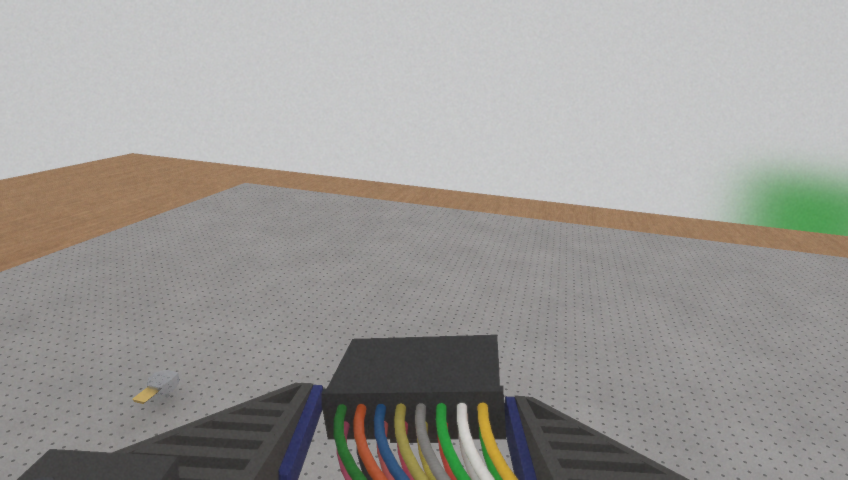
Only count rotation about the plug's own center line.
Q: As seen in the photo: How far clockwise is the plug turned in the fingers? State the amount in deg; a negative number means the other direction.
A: -9

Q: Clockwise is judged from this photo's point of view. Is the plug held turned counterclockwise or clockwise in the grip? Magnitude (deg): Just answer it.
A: 9 degrees counterclockwise

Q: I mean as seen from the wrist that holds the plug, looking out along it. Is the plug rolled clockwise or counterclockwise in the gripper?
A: counterclockwise

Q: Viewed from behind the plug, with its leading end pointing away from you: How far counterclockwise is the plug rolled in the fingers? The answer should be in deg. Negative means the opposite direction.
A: 9
